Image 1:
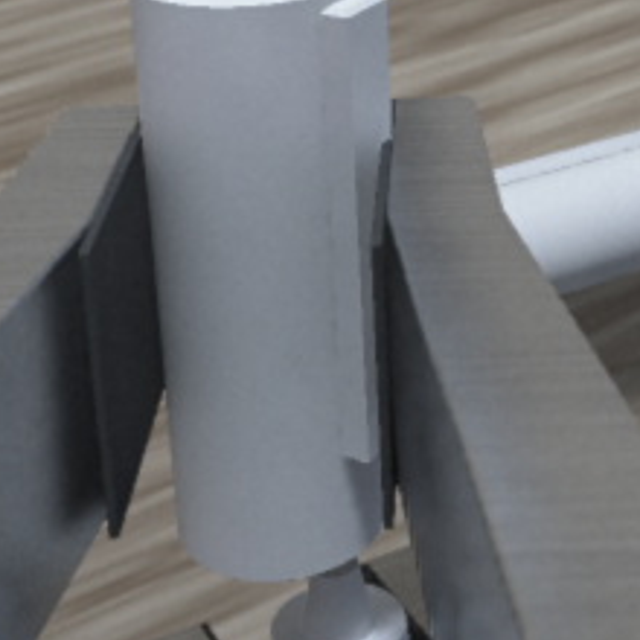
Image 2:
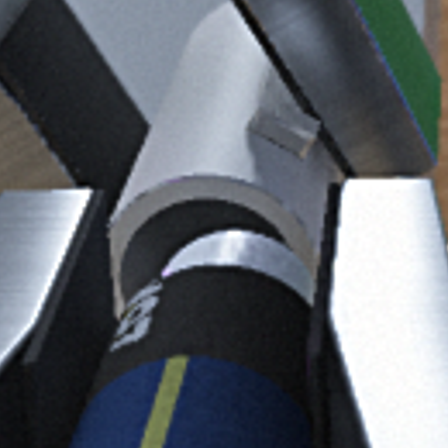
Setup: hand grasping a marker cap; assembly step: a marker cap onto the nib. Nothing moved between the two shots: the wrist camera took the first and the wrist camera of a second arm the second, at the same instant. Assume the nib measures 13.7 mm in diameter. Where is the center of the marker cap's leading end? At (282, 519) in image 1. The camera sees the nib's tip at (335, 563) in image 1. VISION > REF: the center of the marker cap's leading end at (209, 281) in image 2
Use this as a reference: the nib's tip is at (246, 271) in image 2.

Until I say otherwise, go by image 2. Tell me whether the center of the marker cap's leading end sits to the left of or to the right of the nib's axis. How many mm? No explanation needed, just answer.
2.6 mm left
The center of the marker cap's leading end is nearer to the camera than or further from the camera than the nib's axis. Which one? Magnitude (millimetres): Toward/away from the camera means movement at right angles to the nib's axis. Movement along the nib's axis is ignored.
3.7 mm further
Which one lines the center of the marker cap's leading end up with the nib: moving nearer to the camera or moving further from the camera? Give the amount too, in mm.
3.7 mm nearer
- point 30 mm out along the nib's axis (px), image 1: (317, 264)
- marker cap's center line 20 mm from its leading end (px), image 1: (269, 321)
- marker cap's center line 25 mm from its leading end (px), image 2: (242, 170)
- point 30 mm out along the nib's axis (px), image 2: (280, 139)
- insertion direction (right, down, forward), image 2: [0.02, 0.33, -0.94]
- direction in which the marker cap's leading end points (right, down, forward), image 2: [0.02, 0.33, -0.94]
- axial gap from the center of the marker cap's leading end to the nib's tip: 4.4 mm
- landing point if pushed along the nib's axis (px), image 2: (203, 303)
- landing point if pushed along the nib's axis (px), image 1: (285, 560)
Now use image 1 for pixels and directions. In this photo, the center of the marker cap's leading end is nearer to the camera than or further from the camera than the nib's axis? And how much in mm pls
1.2 mm further
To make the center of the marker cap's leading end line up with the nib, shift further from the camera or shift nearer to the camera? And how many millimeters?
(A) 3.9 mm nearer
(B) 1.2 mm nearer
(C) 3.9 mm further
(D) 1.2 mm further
B
